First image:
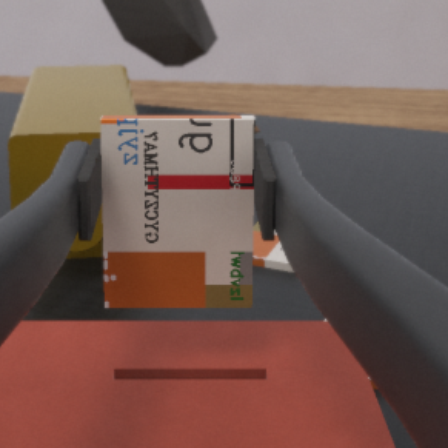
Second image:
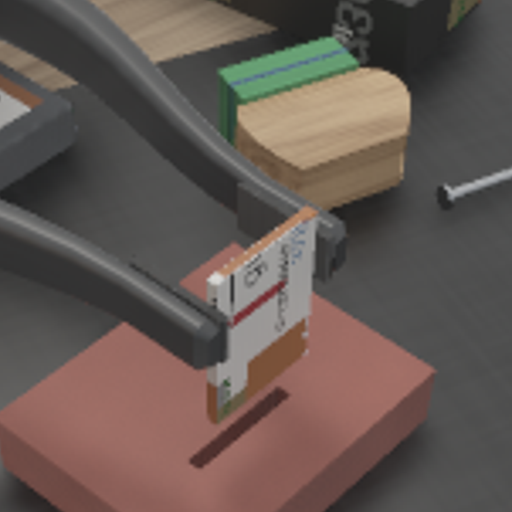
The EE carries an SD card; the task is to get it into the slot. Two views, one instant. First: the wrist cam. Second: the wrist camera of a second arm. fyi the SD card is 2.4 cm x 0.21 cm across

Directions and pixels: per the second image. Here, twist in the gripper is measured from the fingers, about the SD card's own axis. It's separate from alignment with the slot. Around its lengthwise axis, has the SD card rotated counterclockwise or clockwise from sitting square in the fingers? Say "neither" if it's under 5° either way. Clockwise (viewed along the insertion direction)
neither
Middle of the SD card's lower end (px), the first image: (178, 305)
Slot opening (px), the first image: (190, 373)
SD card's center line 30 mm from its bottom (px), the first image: (177, 129)
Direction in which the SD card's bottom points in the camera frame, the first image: [0.00, 0.98, 0.21]
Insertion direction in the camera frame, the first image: [0.00, 0.98, 0.21]
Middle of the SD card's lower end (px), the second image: (258, 386)
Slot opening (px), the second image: (240, 427)
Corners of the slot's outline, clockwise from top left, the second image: (186, 460), (278, 386), (291, 394), (199, 470)
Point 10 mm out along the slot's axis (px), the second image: (240, 389)
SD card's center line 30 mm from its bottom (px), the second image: (262, 253)
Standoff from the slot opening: 10.9 mm
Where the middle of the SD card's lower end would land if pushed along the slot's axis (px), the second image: (256, 427)
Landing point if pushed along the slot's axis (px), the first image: (178, 366)
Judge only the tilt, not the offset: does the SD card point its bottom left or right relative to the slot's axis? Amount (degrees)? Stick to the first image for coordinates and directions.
0°
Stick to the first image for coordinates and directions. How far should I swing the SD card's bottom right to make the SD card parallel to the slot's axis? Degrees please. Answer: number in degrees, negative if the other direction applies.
0
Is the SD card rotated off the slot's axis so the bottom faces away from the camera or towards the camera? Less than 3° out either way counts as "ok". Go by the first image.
ok
